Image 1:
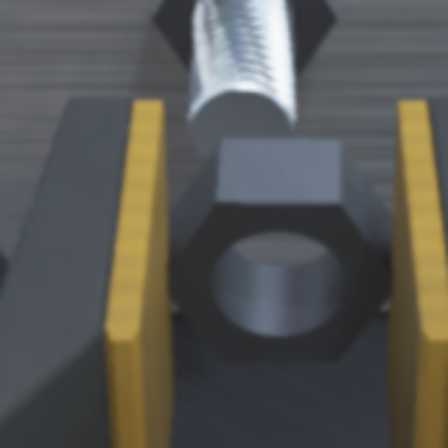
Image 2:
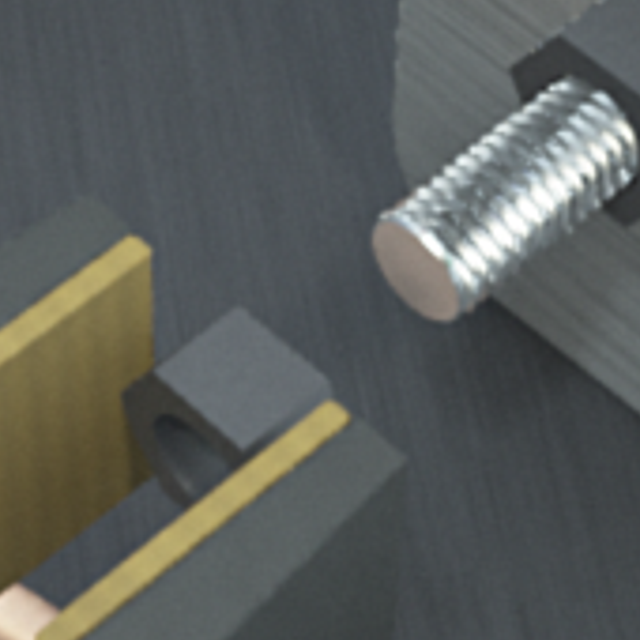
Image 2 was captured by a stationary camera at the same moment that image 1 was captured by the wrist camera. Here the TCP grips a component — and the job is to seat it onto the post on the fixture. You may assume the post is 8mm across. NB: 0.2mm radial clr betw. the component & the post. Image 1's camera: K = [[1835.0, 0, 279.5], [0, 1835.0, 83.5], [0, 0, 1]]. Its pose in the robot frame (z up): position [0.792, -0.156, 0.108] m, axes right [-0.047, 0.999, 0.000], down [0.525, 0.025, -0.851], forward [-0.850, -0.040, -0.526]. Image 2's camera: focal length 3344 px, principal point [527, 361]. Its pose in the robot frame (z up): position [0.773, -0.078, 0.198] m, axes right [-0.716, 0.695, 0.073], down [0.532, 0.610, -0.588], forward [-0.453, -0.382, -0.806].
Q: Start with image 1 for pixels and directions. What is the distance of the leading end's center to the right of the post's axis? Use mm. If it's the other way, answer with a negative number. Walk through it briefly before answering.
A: Leading end at [280, 216], post at [241, 130]
Gap along the axis ≈ 13.7 mm
Pushed straight on, it lands at [280, 103]
Its miss has a component of 38.7 px to the right
Scale that way ≈ 14.01 px/mm
Offset = 38.7 / 14.01 = 2.8 mm
Final answer: 2.8
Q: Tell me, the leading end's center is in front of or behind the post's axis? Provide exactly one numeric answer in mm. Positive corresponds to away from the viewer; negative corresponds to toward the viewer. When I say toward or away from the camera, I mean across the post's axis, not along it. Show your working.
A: Image 1: leading end at [280, 216], post at [241, 130]
Image 2: leading end at [287, 403], post at [415, 271]
Let g be the gap along the axis, d the offset away from image 1's camera, and s the offset to the right in image 1
s ≈ 2.8 mm
In image 1 it looks 5.5 mm out along the axis: 0.55 g + 0.84 d - 0.02 s = 5.5
In image 2 it looks 10.6 mm out along the axis: 0.89 g + 0.42 d - 0.2 s = 10.6
Solving: g = 13.6 mm, d = -2.3 mm
Final answer: -2.3
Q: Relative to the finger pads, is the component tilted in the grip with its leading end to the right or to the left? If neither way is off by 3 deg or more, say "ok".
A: ok
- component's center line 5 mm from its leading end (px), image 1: [279, 266]
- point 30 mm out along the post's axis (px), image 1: [231, 414]
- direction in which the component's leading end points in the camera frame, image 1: [0.02, -0.56, 0.83]
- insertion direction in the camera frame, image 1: [0.00, -0.53, 0.85]
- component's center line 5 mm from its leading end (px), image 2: [224, 453]
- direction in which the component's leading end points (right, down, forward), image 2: [0.70, -0.57, 0.43]
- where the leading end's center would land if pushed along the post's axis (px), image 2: [450, 275]
